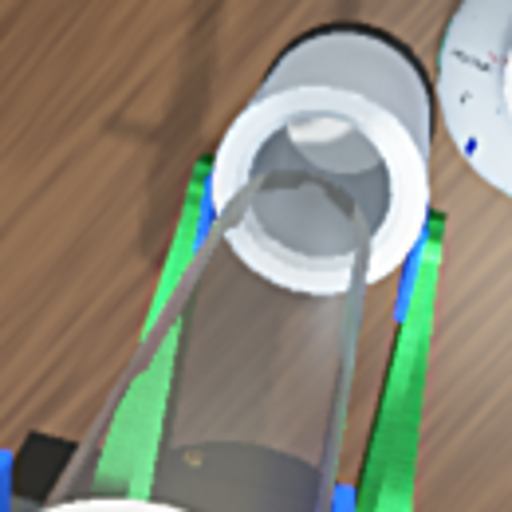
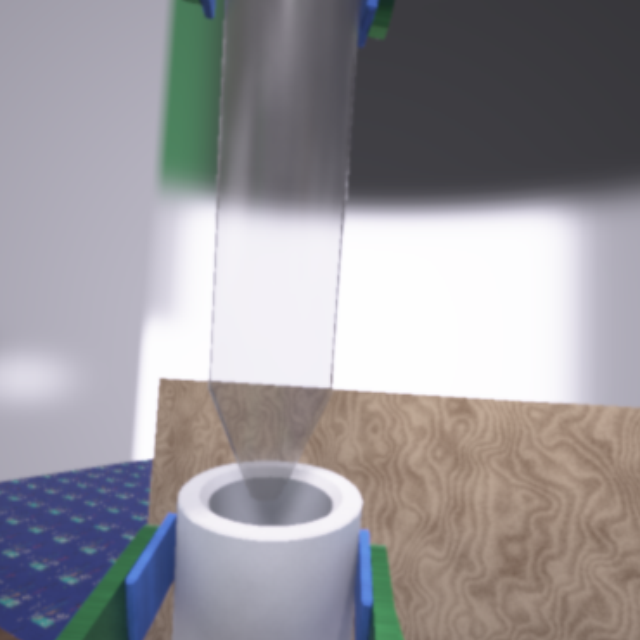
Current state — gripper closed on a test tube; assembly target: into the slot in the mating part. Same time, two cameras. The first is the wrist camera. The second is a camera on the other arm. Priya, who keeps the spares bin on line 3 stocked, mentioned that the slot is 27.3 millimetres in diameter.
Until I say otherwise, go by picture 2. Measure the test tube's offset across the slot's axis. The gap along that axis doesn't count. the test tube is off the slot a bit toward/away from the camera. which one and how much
toward, 1.7 mm

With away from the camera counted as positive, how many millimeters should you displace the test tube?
1.7 mm

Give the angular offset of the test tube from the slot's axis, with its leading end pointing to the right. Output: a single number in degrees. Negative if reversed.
0.0

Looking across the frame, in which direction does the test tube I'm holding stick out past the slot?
To the left.

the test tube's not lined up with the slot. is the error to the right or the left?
to the left
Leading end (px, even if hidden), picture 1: (309, 200)
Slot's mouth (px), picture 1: (318, 192)
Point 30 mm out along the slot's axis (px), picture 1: (296, 253)
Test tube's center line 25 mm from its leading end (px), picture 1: (290, 250)
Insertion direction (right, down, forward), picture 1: [0.12, -0.17, 0.98]
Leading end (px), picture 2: (265, 494)
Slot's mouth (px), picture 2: (272, 492)
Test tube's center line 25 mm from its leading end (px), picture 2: (271, 380)
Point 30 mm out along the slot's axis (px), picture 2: (280, 357)
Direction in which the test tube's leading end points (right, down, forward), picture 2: [-0.07, 0.99, 0.09]
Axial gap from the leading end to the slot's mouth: 0.1 mm
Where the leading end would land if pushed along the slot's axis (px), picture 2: (265, 495)
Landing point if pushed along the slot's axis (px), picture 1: (309, 200)
